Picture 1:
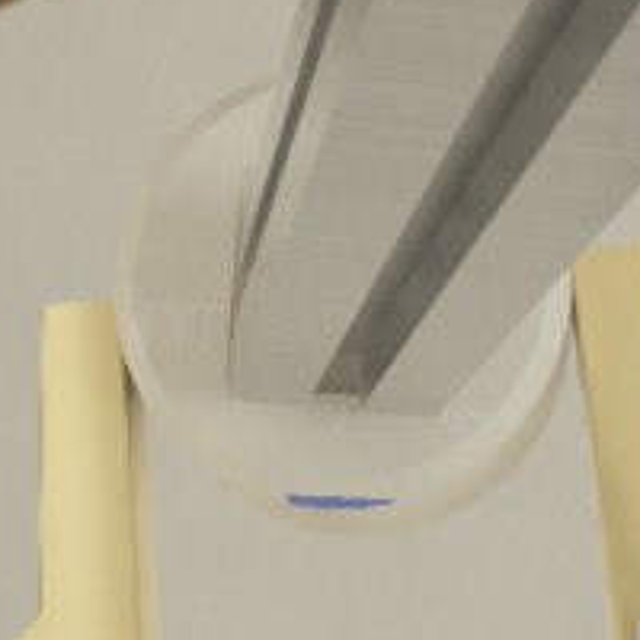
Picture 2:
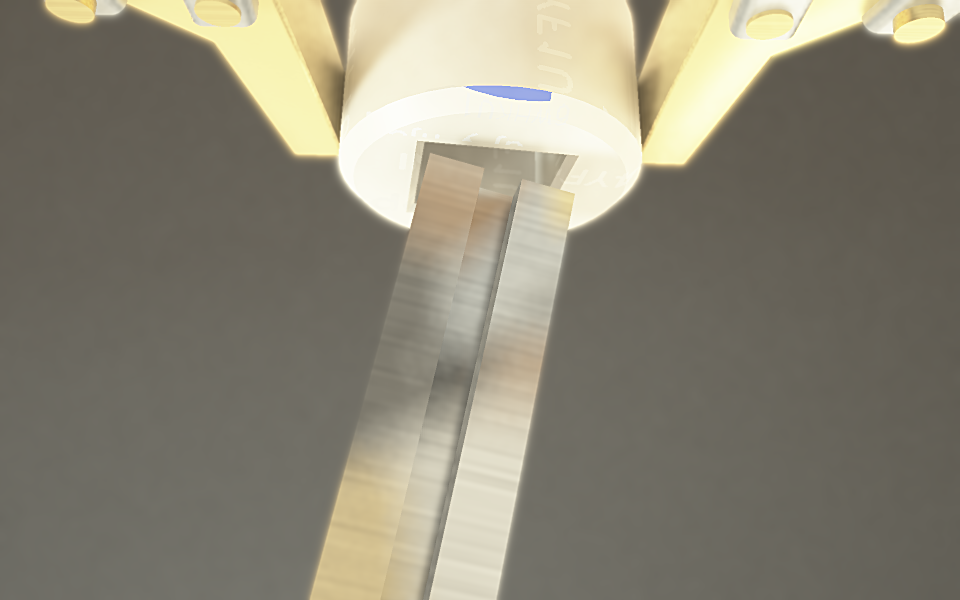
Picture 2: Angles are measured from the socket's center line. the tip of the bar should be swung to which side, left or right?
left

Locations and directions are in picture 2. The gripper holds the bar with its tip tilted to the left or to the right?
The tip is tilted to the right.

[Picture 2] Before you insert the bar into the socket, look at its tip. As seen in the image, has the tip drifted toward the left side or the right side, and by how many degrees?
The right side, 11 degrees

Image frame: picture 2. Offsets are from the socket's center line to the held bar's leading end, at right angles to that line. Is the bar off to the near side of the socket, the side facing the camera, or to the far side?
near

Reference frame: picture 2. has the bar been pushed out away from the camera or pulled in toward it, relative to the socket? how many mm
pulled in toward the camera, 3.6 mm
